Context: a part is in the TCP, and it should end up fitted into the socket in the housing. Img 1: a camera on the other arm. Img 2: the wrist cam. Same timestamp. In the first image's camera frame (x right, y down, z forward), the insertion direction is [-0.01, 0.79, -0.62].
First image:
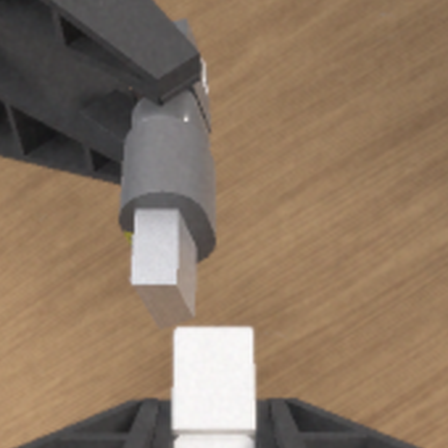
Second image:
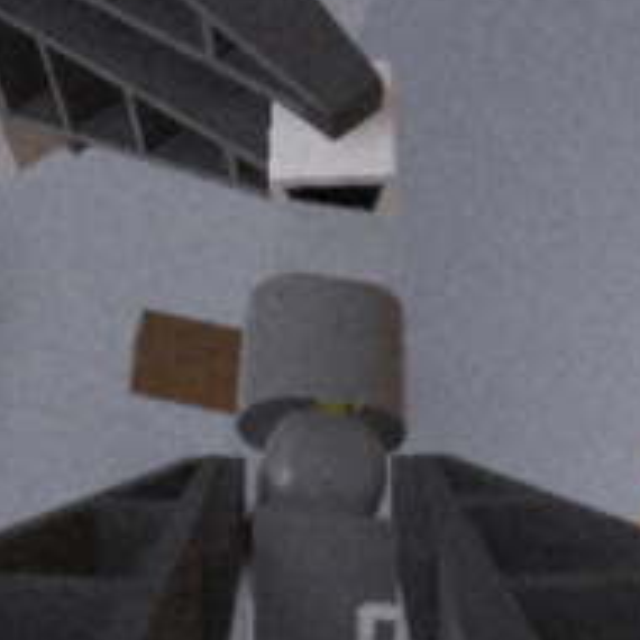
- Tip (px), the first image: (165, 305)
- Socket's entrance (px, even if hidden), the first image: (213, 361)
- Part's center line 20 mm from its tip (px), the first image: (169, 200)
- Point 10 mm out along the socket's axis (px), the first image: (213, 302)
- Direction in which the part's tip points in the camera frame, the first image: [0.00, 0.80, -0.61]
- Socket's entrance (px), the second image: (335, 202)
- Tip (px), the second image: (327, 221)
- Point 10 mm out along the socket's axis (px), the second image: (334, 260)
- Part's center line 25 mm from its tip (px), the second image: (322, 395)
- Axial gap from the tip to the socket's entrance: 9.3 mm
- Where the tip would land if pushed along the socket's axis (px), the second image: (328, 167)
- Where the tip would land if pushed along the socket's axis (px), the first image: (164, 360)

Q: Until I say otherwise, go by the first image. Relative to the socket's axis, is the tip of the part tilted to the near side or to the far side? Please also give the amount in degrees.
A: 1 deg to the far side

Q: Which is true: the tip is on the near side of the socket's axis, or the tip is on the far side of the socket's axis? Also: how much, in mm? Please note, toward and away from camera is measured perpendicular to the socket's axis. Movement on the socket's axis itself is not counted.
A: 0.3 mm to the near side

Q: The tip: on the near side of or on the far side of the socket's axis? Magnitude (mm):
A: 0.3 mm to the near side

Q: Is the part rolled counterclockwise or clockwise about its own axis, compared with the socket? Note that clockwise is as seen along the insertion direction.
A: Clockwise

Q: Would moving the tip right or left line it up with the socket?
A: Right

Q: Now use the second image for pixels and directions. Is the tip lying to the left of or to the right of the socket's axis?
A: Left

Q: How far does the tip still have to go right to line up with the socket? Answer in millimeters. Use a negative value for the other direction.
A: +0.9
